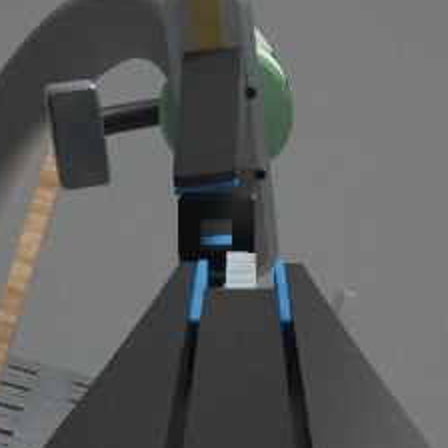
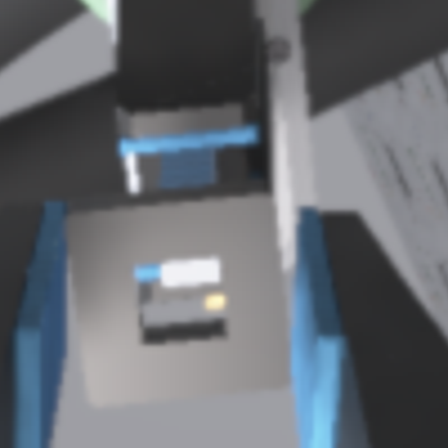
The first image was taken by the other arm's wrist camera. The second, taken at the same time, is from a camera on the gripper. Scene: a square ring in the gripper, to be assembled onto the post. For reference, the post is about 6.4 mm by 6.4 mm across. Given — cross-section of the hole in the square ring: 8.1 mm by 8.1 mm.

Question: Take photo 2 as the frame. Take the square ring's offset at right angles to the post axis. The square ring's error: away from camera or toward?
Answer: Toward the camera.
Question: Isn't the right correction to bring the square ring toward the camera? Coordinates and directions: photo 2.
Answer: No
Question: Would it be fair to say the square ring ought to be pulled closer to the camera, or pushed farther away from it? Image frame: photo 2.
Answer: pushed
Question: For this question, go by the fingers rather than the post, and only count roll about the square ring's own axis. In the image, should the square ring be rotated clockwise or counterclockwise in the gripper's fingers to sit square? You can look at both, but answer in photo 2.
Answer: clockwise
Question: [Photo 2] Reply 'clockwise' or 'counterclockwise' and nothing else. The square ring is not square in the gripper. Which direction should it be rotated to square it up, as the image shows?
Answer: clockwise
